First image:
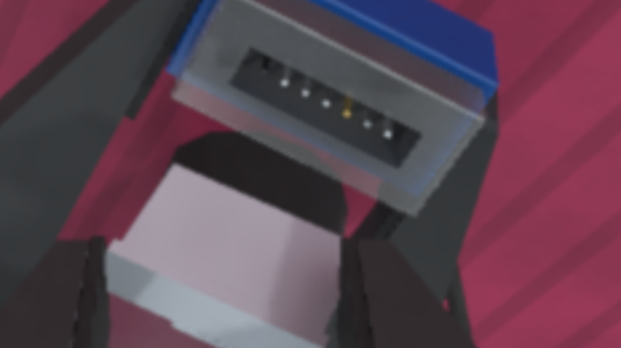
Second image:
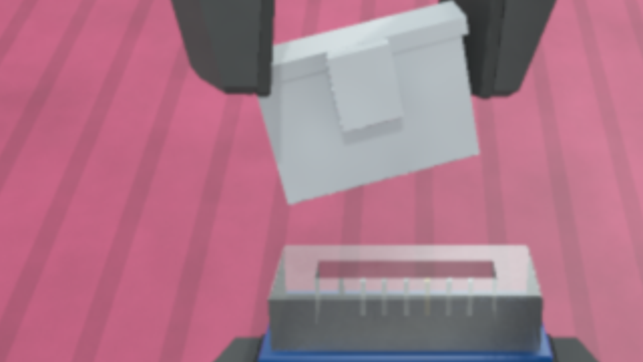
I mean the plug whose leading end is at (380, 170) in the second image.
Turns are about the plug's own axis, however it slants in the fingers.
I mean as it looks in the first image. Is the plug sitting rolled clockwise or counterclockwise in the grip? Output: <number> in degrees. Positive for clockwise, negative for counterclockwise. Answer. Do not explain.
14
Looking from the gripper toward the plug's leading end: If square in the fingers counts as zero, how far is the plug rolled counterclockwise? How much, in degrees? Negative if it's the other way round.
-14
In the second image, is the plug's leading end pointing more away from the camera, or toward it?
Away
